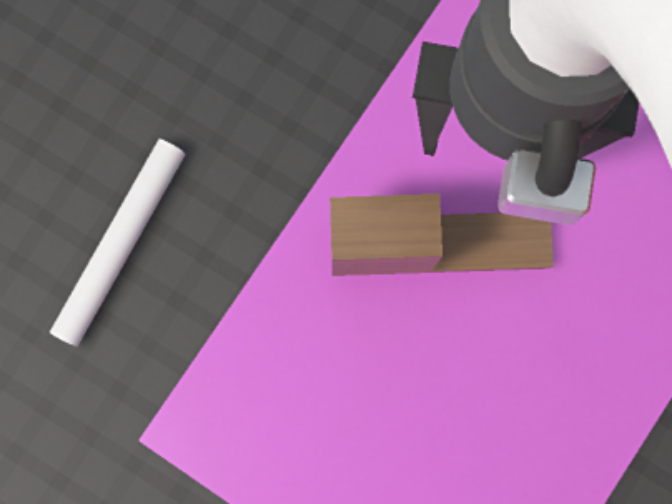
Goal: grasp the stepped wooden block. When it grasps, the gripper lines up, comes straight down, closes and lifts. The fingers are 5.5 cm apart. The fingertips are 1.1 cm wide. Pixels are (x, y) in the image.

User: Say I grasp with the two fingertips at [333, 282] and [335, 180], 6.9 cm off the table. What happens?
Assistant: It's held firmly, and lifts cleanly.
